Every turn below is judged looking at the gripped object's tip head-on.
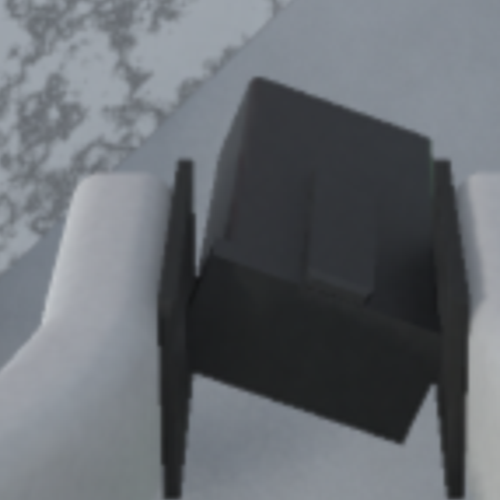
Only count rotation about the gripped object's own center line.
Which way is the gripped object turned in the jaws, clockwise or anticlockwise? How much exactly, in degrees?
anticlockwise, 21°
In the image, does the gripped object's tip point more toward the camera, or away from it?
away
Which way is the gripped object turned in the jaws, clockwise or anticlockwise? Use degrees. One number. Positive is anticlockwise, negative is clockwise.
21
